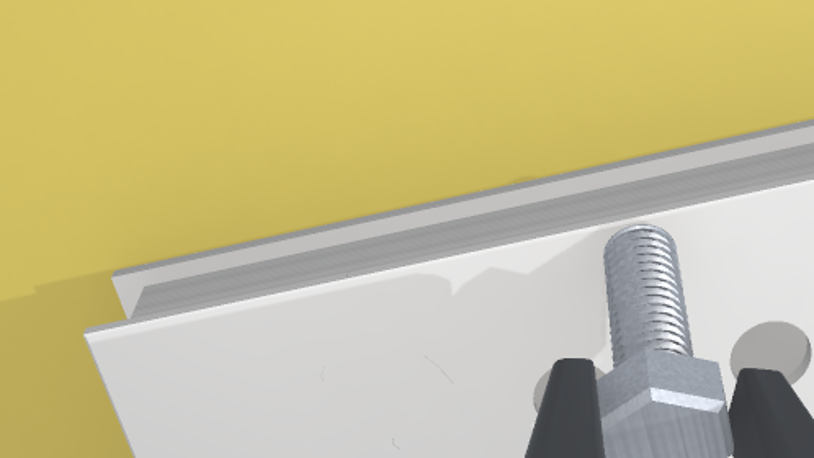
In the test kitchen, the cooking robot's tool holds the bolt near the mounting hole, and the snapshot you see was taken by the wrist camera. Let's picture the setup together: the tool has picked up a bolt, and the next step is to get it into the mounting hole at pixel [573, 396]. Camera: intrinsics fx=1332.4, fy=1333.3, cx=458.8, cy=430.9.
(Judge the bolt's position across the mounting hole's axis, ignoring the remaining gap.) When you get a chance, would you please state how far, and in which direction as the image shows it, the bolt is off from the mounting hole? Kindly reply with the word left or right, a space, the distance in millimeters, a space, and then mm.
right 10.9 mm

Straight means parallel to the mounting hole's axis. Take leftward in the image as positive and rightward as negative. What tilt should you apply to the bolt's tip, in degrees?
6°

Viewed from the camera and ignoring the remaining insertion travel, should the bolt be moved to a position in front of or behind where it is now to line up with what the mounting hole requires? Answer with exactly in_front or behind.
behind

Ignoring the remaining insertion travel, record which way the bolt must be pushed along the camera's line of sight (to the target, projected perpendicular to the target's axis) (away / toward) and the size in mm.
Away, 16.2 mm

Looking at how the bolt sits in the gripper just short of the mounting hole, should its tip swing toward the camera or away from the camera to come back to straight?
Its tip should swing 15° away from the camera.
